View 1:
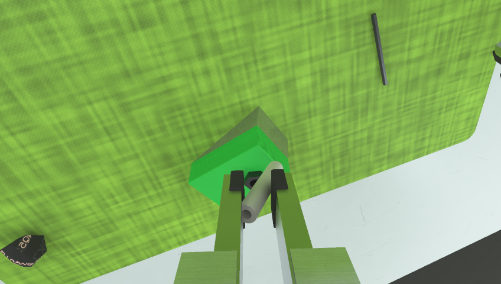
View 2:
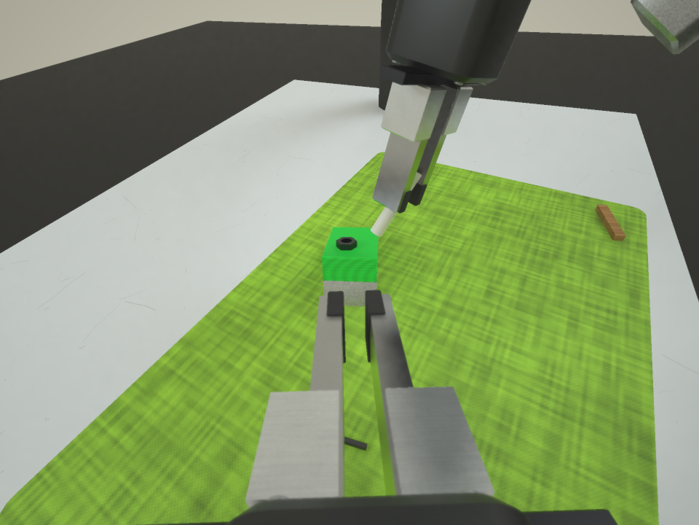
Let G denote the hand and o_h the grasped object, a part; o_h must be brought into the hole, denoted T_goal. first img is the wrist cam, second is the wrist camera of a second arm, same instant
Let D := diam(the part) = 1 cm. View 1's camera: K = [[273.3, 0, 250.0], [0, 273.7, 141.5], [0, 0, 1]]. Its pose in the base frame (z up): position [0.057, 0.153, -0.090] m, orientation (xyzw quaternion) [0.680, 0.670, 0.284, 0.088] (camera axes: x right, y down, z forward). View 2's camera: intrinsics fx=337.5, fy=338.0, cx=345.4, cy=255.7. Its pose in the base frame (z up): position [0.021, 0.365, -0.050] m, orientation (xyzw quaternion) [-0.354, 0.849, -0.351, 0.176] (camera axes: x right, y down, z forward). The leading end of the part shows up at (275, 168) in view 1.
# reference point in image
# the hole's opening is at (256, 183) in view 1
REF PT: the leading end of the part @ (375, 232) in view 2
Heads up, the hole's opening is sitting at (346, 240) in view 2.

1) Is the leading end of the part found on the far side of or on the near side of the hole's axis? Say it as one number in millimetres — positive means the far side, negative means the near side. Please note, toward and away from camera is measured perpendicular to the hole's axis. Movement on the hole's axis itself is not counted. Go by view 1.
-40.7

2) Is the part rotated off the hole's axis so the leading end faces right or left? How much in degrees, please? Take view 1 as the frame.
18° right

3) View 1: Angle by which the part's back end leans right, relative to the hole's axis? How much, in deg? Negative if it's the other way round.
-18

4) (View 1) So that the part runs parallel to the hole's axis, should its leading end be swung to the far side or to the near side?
near side

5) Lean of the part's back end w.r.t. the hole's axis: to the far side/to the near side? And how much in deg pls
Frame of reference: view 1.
25° to the near side

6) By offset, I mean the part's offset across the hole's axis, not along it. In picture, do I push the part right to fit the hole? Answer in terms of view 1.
No

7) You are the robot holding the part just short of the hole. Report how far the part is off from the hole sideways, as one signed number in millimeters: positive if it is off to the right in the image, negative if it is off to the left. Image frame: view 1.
+14.8 mm
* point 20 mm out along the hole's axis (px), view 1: (257, 204)
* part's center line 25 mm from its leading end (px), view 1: (264, 185)
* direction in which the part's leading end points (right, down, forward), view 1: [0.33, -0.30, 0.90]
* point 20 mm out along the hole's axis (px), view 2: (346, 219)
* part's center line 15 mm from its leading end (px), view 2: (386, 217)
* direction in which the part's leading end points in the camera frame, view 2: [-0.49, 0.78, 0.38]
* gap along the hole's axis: 21.9 mm
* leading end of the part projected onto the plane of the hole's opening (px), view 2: (375, 257)
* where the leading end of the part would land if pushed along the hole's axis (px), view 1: (272, 145)
